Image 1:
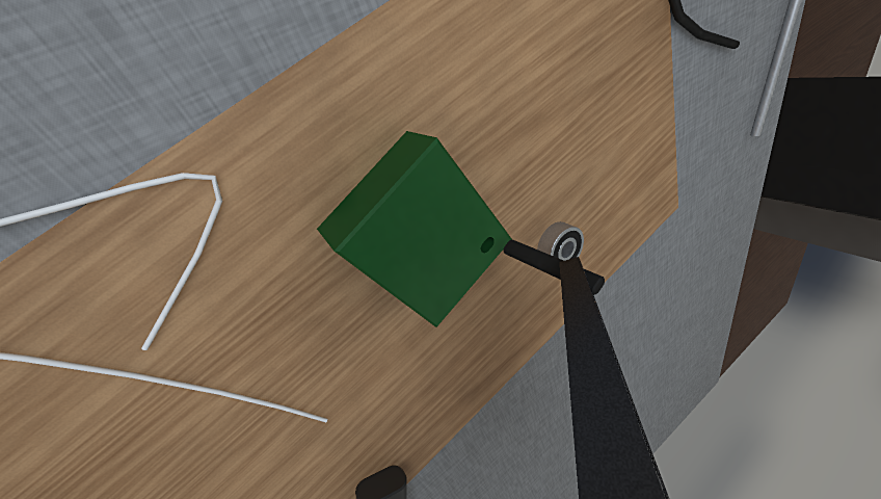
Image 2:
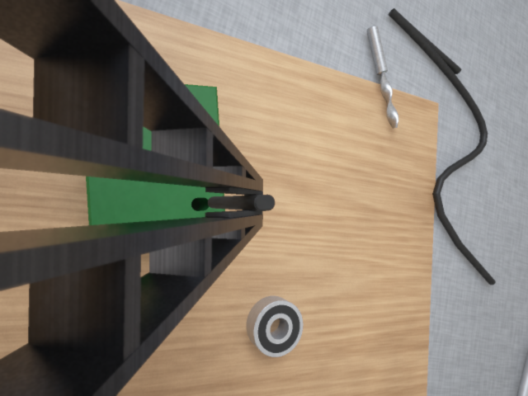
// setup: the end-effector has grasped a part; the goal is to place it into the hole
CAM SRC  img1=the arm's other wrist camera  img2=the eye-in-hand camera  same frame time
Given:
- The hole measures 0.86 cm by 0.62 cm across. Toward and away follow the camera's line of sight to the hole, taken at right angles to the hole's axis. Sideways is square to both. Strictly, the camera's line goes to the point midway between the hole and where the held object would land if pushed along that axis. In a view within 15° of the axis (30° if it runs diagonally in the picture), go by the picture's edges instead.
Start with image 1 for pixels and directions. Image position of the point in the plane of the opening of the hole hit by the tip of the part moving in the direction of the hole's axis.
[492, 238]
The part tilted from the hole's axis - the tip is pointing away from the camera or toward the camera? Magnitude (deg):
toward, 3 deg
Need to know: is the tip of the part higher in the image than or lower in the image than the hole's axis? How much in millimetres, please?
higher, 4.0 mm
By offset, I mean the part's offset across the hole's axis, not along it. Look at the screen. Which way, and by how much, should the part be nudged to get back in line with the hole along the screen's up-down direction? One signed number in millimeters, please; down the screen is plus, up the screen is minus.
+4.0 mm
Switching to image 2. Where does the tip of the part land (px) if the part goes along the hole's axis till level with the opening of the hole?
[209, 202]
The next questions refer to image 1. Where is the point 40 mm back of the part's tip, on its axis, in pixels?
[585, 280]
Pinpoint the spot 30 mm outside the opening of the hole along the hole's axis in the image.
[531, 270]
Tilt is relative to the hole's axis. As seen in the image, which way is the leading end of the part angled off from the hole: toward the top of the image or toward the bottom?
bottom
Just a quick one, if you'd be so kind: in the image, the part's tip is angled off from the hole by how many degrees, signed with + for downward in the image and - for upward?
+3°
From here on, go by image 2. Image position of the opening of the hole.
[200, 204]
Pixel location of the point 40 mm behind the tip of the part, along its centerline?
[257, 202]
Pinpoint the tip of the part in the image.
[215, 202]
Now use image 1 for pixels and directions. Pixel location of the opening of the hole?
[487, 245]
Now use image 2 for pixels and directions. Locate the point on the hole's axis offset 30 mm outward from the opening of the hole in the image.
[218, 202]
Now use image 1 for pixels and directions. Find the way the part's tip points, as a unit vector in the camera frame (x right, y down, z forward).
[-0.58, -0.33, 0.74]
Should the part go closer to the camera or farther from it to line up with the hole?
Closer
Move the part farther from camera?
No
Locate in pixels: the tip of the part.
[508, 246]
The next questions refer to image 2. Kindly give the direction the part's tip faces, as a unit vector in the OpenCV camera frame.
[-0.47, 0.01, 0.88]
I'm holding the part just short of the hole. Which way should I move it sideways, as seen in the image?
Left.
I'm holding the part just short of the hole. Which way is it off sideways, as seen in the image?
Right.
